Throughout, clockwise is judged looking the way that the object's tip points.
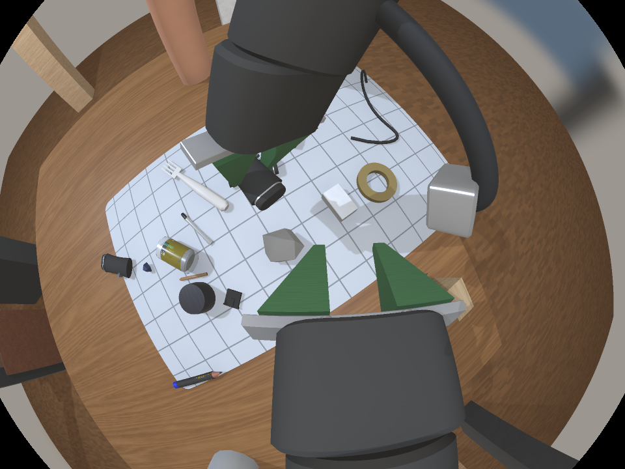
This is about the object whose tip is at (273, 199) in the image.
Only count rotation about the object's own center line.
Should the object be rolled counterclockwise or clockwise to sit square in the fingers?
counterclockwise
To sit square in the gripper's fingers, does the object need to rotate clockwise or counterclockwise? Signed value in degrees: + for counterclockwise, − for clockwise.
25
